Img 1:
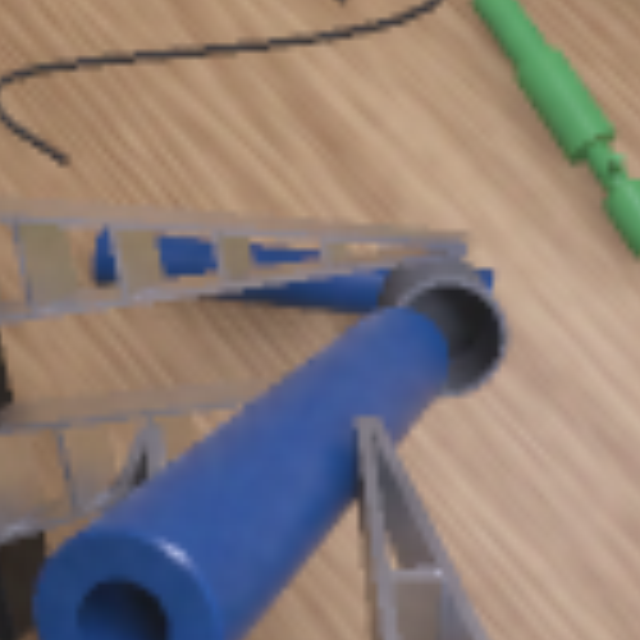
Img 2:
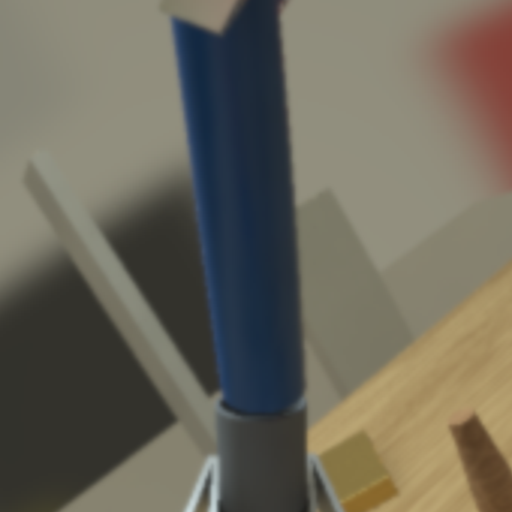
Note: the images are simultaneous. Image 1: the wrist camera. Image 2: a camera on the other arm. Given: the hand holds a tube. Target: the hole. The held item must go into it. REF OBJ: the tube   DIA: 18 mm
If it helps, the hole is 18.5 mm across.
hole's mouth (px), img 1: (447, 338)
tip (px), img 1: (396, 361)
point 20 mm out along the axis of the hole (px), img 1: (458, 363)
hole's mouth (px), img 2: (260, 401)
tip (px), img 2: (264, 387)
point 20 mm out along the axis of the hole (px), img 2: (258, 316)
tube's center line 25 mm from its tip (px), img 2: (253, 279)
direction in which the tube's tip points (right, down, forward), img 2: [0.11, 0.80, 0.59]
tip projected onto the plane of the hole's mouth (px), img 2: (264, 417)
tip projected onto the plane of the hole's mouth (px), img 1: (394, 352)

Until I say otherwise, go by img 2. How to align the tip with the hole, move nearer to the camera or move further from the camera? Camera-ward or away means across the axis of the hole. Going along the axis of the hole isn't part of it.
further

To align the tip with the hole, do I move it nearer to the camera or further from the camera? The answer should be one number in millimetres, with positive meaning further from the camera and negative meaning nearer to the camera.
9.3

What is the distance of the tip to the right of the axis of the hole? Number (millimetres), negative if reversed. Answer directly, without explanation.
0.8

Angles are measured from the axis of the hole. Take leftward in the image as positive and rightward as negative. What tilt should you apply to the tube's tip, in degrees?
3°

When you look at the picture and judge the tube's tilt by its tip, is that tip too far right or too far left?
The tip is too far right.

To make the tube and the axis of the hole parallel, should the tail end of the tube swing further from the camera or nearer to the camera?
further

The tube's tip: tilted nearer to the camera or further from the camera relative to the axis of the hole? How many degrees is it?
14° further

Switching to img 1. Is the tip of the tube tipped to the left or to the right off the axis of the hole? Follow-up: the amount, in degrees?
14° right

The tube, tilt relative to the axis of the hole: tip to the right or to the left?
right

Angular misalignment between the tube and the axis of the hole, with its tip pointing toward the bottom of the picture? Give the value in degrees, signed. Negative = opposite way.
1
